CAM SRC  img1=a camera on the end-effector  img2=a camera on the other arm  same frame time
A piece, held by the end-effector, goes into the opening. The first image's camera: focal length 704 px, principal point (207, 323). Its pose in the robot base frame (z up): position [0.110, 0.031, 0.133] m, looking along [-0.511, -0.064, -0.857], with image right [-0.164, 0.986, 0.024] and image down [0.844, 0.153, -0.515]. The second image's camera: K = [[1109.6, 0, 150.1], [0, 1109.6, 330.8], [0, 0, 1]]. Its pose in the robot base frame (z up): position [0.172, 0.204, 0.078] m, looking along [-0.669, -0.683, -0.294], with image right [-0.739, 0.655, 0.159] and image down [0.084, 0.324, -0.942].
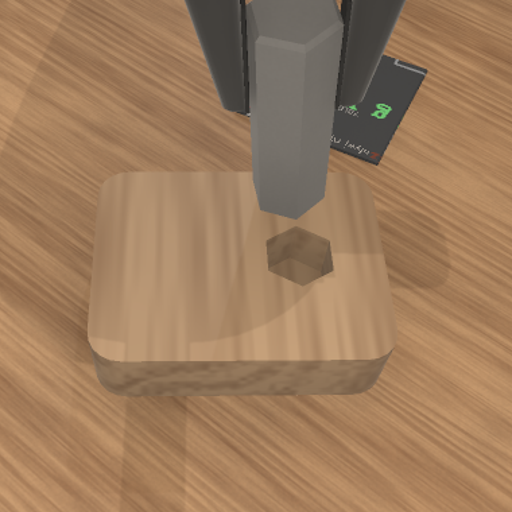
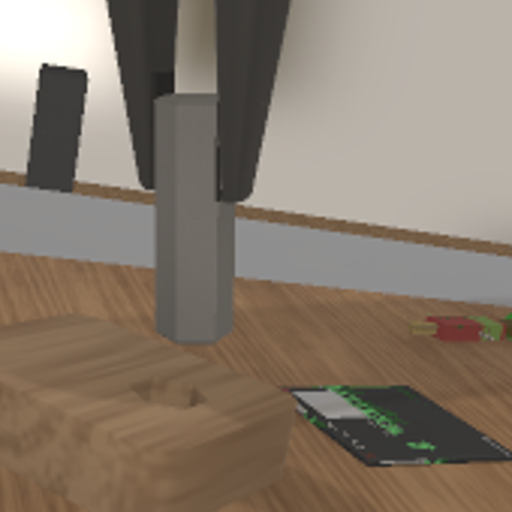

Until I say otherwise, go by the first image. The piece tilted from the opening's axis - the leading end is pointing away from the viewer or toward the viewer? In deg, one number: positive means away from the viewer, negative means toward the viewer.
8

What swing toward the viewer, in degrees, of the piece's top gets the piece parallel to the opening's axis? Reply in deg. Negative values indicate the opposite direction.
-8

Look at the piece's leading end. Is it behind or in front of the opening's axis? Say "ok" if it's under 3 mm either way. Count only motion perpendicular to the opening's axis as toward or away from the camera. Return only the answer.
Behind

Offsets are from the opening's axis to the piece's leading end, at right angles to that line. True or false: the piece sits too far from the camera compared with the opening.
True

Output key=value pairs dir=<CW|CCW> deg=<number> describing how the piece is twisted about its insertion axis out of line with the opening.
dir=CCW deg=8

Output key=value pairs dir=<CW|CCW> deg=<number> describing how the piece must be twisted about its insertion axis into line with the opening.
dir=CW deg=8

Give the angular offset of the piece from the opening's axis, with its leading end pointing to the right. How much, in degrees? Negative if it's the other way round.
5
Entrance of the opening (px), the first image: (299, 255)
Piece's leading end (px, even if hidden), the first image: (288, 190)
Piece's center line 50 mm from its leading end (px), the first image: (293, 32)
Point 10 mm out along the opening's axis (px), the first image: (305, 230)
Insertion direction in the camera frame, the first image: [-0.02, 0.51, 0.86]
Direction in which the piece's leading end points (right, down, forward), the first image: [0.08, 0.40, 0.91]
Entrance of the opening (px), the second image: (168, 392)
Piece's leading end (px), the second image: (194, 334)
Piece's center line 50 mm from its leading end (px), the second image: (195, 119)
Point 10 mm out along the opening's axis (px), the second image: (176, 351)
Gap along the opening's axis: 11.3 mm
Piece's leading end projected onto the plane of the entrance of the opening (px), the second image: (185, 379)
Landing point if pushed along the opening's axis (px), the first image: (282, 220)

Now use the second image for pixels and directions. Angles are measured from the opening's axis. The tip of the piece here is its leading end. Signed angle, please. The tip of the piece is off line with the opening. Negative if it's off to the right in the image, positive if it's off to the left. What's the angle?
-9°

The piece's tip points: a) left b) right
b
